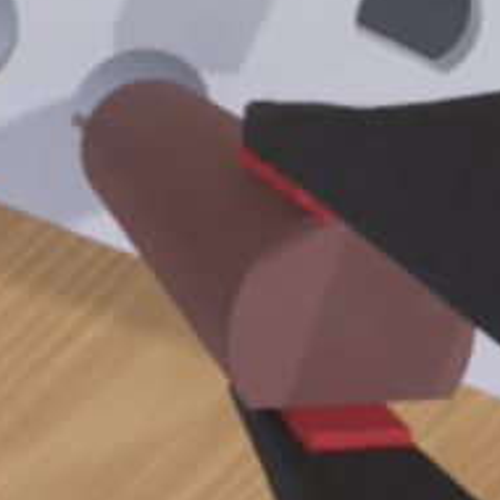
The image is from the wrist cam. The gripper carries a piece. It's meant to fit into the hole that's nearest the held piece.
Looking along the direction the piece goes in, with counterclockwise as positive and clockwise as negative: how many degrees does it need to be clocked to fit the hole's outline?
-23°
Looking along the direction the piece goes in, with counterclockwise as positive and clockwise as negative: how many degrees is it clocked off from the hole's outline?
23°
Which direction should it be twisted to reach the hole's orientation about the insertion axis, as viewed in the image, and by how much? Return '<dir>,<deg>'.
clockwise,23
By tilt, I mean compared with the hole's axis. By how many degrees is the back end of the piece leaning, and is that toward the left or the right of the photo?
6°, toward the right.
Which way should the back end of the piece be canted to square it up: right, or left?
It should be canted left.
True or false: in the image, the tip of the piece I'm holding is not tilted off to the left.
False
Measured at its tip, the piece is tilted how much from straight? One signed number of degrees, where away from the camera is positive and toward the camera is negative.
+14°
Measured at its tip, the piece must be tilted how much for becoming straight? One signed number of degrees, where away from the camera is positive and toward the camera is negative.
-14°
